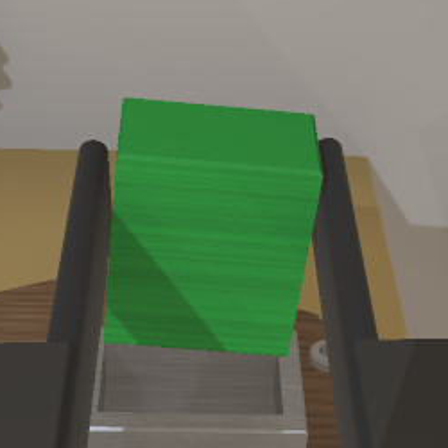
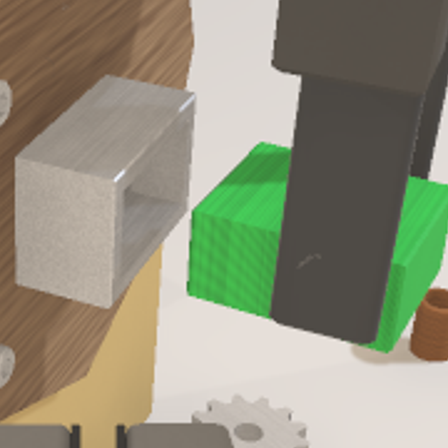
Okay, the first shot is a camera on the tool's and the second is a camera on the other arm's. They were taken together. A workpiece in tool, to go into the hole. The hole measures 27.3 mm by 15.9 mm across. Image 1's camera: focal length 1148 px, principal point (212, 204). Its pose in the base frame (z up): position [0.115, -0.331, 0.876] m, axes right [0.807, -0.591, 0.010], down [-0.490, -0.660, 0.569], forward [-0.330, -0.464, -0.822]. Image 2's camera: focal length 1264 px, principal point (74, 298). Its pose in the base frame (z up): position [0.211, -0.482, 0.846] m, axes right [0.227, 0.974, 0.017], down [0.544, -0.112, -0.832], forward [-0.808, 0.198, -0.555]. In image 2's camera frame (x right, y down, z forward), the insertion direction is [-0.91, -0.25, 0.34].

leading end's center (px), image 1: (196, 317)
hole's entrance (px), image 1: (190, 376)
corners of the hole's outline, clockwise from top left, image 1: (104, 339), (277, 342), (283, 415), (97, 412)
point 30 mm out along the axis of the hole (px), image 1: (195, 214)
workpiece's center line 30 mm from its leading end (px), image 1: (218, 146)
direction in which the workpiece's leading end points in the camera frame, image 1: [-0.11, 0.81, 0.58]
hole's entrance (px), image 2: (155, 197)
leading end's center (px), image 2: (222, 215)
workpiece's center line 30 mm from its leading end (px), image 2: (410, 264)
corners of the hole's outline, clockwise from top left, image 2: (188, 119), (182, 203), (119, 280), (123, 191)
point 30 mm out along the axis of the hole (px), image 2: (338, 241)
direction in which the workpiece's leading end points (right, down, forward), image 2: [-0.87, -0.27, 0.41]
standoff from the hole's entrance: 11.6 mm
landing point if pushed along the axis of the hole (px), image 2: (154, 199)
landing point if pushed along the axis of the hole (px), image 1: (194, 376)
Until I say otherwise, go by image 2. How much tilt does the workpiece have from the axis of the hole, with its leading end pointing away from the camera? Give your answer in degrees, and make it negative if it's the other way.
4
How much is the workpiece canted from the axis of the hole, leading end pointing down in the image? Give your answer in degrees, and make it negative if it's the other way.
-1
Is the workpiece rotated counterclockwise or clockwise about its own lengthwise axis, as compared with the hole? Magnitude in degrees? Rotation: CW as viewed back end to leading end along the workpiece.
0 degrees
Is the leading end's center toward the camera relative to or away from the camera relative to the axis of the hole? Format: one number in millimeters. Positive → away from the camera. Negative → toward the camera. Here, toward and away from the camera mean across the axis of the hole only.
-0.4
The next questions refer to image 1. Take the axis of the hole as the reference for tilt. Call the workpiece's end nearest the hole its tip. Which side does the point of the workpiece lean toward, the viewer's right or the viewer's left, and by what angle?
The viewer's left, 4°
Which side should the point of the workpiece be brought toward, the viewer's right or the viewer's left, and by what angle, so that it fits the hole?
The viewer's right, 4°
